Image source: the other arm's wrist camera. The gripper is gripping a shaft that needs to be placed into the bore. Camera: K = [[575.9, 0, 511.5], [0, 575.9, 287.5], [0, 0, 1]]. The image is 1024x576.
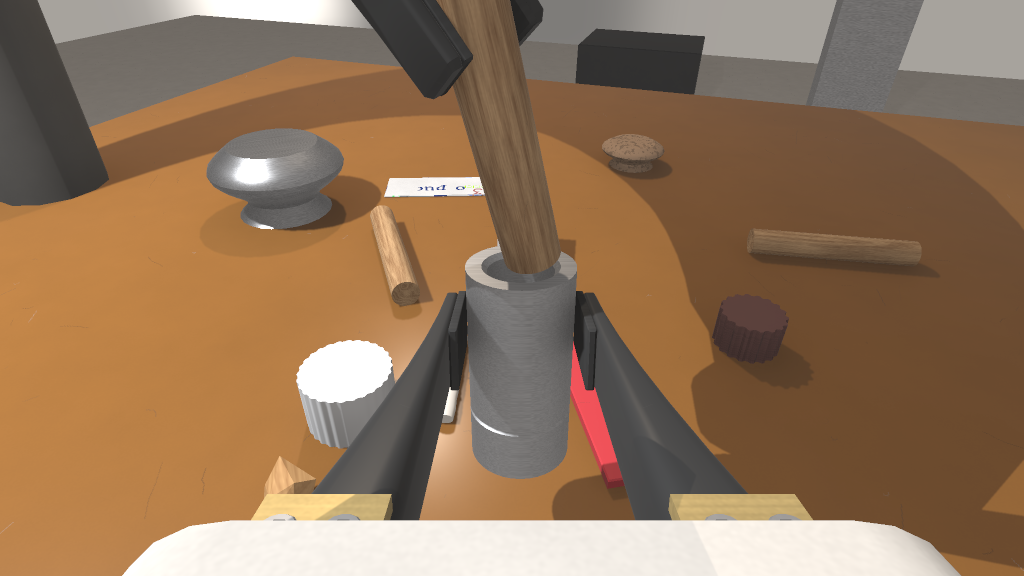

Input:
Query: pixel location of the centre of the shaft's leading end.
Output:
(532, 254)

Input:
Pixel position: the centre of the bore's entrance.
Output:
(521, 265)

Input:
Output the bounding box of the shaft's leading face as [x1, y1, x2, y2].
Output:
[504, 236, 560, 274]

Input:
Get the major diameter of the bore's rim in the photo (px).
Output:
68

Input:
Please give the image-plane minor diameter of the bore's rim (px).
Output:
28

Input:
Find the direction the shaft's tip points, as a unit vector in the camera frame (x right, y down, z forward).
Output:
[0.21, 0.72, 0.66]

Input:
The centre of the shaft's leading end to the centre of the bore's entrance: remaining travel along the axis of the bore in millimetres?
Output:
5 mm

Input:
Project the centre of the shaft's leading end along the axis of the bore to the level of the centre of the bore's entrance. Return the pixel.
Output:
(532, 269)

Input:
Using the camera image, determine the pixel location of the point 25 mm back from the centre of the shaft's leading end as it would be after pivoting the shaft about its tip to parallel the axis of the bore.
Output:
(533, 165)

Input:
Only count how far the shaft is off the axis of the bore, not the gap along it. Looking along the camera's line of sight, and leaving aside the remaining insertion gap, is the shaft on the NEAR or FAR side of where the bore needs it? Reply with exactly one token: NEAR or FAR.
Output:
NEAR

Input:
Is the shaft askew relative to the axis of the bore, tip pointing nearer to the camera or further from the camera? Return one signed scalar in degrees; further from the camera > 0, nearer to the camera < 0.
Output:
16

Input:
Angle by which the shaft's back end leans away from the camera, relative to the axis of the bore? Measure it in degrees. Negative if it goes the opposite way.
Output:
-16

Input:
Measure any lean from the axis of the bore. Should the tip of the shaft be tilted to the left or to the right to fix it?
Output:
The tip should be tilted to the left.

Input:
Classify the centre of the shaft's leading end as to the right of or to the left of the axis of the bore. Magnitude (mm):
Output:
3 mm right

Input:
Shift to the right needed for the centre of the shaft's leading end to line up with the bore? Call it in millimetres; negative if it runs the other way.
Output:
-3
